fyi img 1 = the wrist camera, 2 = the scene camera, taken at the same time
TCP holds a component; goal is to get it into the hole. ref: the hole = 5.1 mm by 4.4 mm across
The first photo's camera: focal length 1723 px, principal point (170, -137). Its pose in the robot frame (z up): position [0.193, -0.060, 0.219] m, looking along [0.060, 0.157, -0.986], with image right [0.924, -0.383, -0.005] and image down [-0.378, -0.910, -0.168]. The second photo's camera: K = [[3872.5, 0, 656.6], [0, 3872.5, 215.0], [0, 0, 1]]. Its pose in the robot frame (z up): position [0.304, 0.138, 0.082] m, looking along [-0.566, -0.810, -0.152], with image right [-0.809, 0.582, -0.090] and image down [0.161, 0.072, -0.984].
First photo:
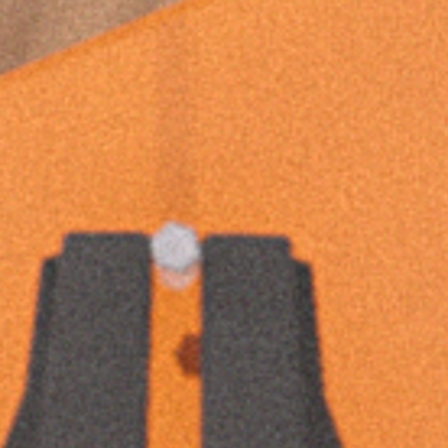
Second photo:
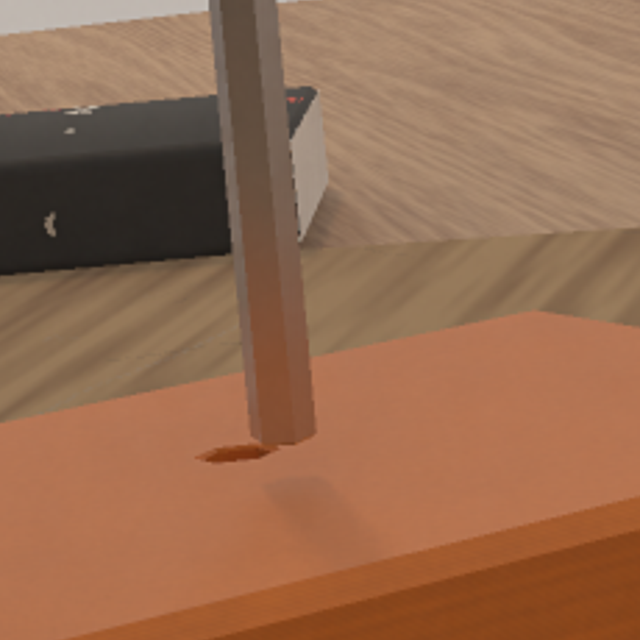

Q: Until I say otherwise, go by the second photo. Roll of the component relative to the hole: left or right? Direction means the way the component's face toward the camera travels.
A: Left
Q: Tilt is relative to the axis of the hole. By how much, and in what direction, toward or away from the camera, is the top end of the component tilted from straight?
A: 5.7° toward the camera
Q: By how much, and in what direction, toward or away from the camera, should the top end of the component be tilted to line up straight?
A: 5.7° away from the camera
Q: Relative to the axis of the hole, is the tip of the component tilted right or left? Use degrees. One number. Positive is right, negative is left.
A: -0.7
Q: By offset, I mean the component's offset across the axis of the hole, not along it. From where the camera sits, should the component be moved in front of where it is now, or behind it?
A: behind
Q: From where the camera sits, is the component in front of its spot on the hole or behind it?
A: in front
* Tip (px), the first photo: (177, 270)
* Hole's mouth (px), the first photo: (197, 356)
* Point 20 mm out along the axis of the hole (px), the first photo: (199, 380)
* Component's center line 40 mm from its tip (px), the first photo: (176, 251)
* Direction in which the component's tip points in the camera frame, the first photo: [0.01, 0.27, 0.96]
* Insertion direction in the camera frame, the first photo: [0.00, 0.17, 0.99]
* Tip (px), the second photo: (283, 438)
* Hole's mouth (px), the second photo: (237, 453)
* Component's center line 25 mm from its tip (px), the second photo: (246, 46)
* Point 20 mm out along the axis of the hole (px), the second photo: (203, 148)
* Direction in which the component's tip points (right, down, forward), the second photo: [0.07, 0.97, 0.25]
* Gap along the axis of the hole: 2 mm
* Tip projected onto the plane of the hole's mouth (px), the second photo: (287, 475)
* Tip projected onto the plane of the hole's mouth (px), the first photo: (177, 268)
